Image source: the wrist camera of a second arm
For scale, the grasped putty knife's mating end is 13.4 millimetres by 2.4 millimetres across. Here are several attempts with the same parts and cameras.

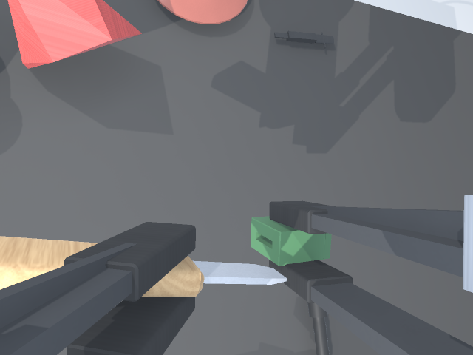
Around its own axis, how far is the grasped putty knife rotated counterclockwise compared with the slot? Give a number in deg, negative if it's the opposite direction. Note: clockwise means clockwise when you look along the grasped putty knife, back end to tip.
-2.0

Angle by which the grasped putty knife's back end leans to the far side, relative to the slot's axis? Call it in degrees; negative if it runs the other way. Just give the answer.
-6.7

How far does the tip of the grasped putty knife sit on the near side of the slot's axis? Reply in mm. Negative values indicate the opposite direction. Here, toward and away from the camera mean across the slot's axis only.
+11.4

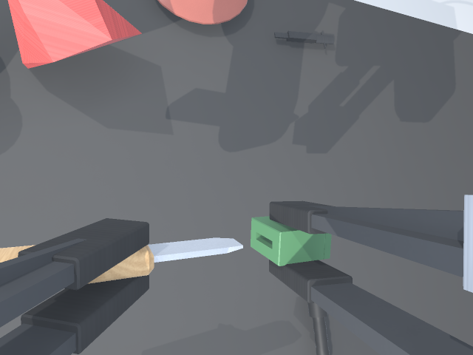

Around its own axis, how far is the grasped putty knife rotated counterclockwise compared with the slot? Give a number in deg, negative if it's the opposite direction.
0.0

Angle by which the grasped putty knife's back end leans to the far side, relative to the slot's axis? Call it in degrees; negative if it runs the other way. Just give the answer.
0.0

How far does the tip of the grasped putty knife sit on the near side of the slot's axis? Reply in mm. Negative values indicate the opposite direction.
0.0

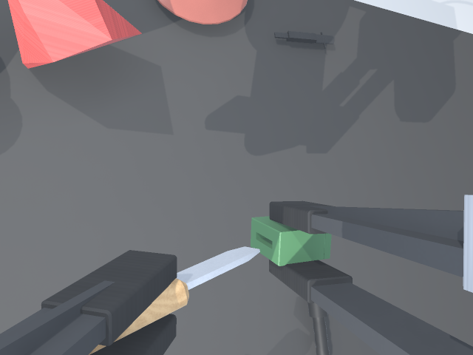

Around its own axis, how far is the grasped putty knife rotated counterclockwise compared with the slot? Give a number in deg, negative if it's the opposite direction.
+9.0

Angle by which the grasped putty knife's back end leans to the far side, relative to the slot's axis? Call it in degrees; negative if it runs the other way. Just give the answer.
-10.4

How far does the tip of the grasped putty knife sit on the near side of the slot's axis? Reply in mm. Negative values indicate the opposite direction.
+2.4

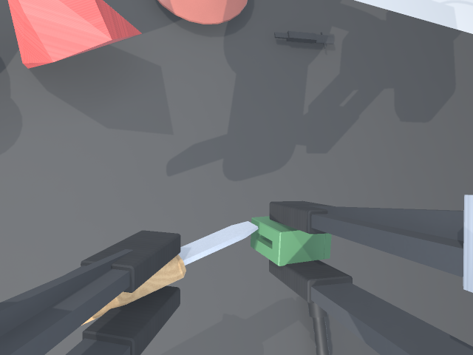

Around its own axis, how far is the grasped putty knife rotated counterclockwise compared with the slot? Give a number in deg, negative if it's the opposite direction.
-0.4

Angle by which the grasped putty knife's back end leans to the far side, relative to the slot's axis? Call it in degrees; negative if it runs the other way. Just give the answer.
+6.1

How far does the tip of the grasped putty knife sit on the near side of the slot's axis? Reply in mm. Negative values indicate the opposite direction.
-8.0

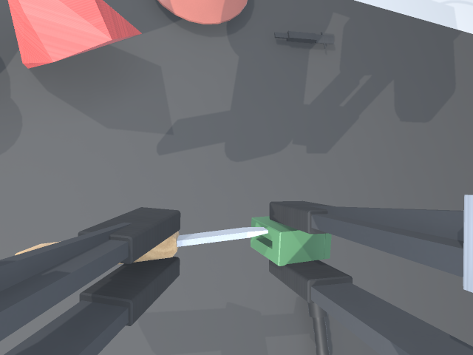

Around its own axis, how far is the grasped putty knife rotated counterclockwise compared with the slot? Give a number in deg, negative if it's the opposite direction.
+9.2

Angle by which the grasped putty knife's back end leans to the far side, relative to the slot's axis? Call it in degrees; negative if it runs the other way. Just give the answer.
+18.9

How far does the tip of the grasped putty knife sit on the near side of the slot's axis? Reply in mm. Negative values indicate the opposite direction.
+5.8

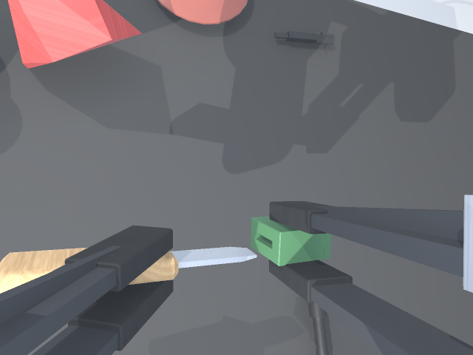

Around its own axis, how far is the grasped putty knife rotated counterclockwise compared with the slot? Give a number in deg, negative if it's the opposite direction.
0.0

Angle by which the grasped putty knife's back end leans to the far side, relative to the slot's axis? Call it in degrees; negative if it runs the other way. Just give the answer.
-1.0

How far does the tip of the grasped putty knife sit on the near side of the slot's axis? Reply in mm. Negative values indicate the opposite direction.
-9.3

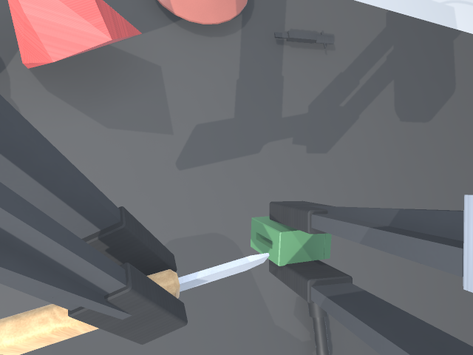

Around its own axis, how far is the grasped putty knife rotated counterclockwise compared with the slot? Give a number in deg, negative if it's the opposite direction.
+39.4

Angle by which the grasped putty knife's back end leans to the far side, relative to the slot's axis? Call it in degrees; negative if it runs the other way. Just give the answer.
+9.1

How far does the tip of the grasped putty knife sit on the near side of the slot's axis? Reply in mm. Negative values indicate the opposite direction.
+6.4

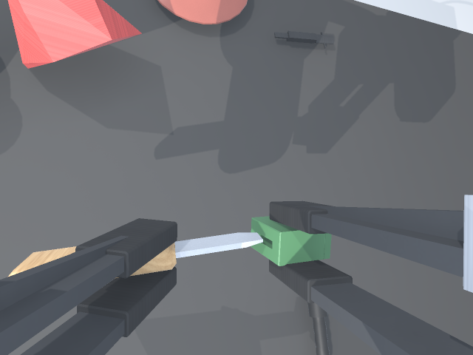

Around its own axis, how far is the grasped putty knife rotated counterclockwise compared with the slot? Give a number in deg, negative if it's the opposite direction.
0.0

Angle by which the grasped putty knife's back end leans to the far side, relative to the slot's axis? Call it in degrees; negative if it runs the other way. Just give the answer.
+14.7

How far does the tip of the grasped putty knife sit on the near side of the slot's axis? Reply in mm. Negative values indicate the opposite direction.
-0.8
